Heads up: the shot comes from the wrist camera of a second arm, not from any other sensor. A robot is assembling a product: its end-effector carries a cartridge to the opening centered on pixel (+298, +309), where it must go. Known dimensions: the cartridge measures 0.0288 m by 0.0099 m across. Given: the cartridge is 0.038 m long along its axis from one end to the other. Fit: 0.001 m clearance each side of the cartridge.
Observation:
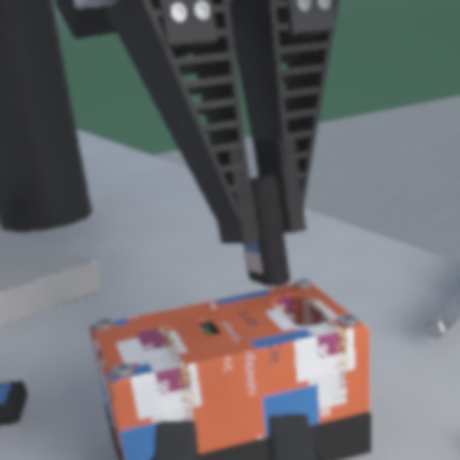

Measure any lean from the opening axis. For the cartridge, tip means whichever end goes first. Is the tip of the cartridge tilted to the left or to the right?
The tip is tilted to the right.

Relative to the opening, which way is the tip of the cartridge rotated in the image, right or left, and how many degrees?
Right, 4 degrees

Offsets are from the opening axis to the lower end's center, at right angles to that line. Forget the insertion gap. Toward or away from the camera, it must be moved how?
Toward the camera

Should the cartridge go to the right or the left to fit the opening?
It should go to the right.

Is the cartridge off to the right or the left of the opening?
It's off to the left.

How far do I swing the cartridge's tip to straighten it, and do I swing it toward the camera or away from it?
11°, away from the camera

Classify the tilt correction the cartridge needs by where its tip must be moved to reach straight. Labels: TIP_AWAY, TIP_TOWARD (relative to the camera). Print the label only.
TIP_AWAY

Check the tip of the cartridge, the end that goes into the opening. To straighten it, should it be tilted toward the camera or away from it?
Away from it
